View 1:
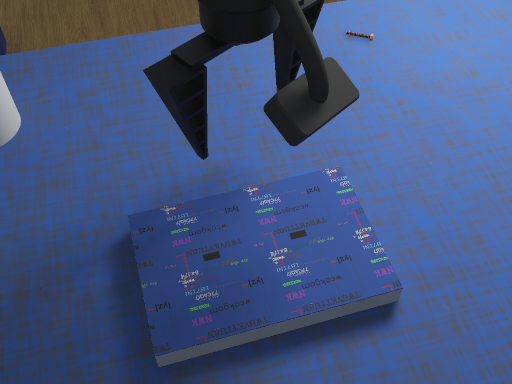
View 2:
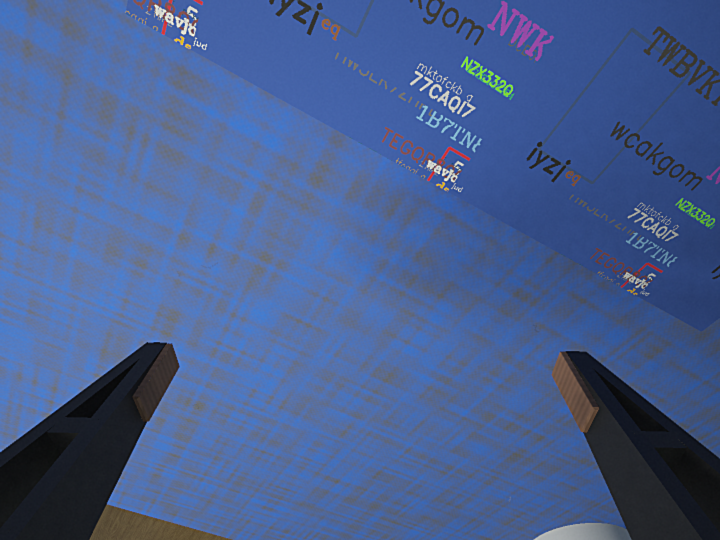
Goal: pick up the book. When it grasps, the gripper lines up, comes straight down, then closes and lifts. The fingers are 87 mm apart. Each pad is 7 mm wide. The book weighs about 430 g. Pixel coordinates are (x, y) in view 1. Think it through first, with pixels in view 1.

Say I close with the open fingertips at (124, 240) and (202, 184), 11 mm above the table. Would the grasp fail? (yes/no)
Way in: clear.
The fingers overlap it by 10 mm from their tips.
They meet a corner or a slope.
That's too steep for friction to hold.
Answer: yes
